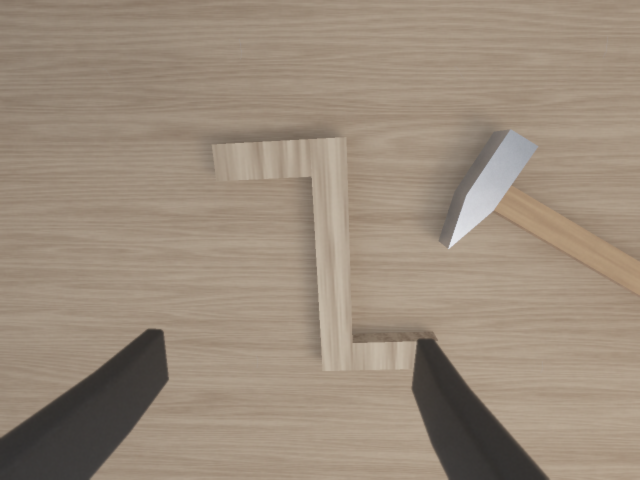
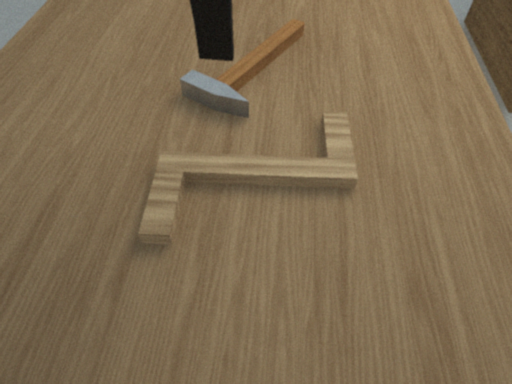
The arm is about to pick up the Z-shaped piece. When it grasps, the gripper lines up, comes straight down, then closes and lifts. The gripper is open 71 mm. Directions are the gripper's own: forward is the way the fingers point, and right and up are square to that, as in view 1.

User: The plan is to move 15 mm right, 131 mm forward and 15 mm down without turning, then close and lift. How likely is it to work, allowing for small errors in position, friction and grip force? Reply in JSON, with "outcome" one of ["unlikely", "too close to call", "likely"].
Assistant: {"outcome": "too close to call"}

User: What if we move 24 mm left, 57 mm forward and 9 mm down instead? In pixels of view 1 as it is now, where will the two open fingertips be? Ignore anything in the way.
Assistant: [178, 299] and [329, 304]

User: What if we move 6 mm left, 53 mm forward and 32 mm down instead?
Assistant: [214, 348] and [365, 354]

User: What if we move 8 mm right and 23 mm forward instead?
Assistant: [219, 319] and [420, 326]

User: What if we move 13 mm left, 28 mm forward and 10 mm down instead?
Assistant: [171, 334] and [358, 341]
